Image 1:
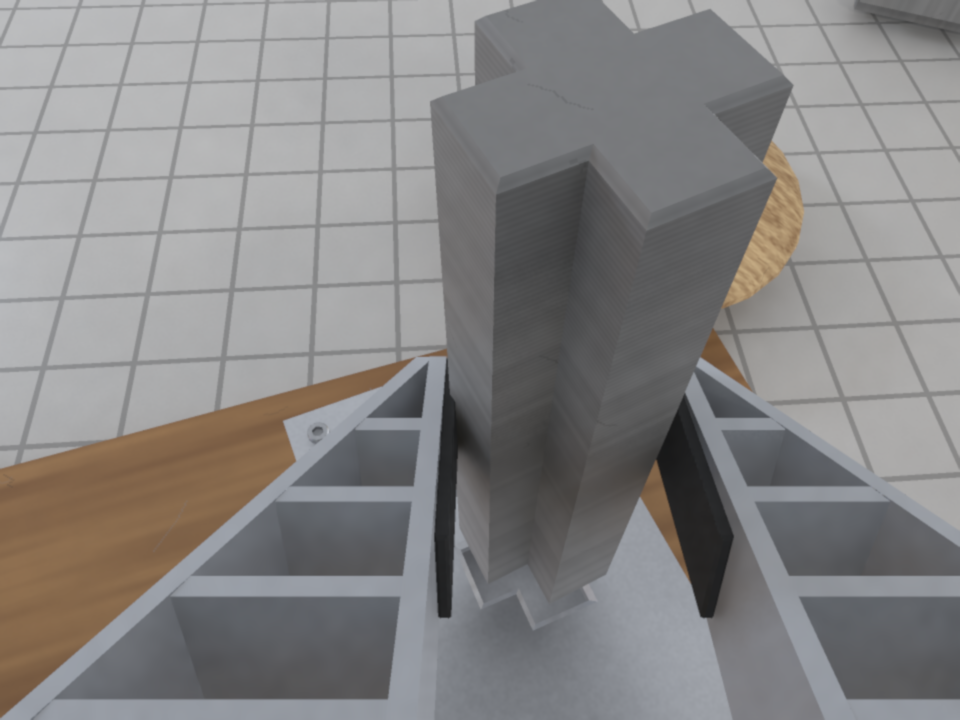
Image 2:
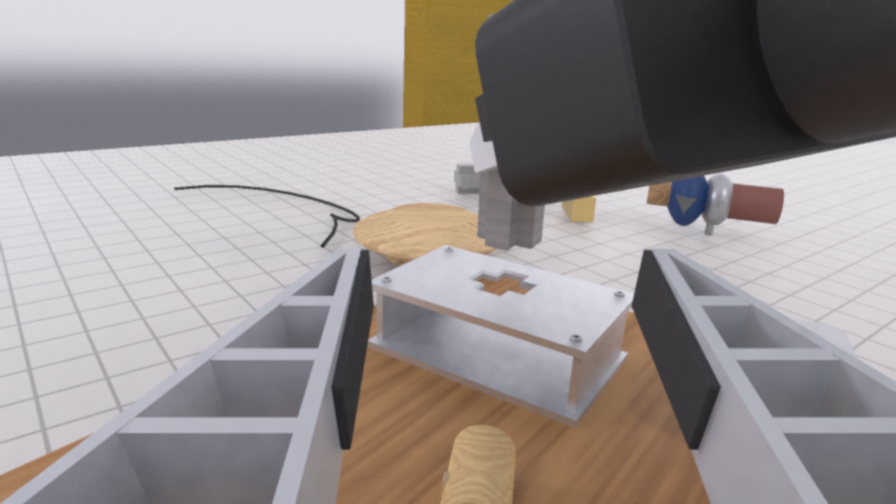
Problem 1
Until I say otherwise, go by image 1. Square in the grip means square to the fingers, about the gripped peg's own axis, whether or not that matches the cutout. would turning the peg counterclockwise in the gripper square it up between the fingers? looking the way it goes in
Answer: no

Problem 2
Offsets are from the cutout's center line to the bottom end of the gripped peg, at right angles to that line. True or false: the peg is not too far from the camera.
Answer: True

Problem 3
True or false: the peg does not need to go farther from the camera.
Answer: False

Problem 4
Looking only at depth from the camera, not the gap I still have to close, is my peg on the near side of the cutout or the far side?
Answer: It's on the near side.

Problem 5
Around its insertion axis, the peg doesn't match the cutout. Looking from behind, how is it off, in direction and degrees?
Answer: Counter-clockwise by 3.3°

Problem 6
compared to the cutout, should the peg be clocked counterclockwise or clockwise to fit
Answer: clockwise
